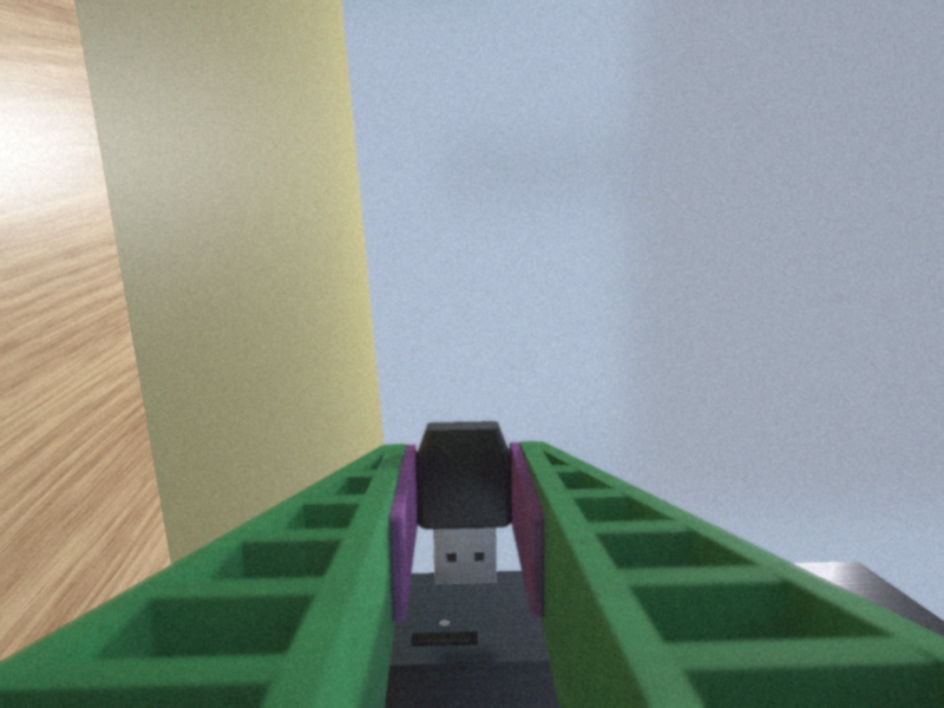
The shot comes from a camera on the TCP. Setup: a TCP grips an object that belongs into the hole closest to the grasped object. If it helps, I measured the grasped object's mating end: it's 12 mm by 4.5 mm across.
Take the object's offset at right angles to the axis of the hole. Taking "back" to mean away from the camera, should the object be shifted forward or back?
forward

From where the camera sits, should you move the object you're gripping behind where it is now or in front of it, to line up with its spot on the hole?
In front

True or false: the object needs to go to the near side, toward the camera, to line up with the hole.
True

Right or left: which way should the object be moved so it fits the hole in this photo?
left

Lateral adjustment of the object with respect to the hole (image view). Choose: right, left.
Left

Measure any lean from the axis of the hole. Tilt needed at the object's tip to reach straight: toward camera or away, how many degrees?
Toward, 3°
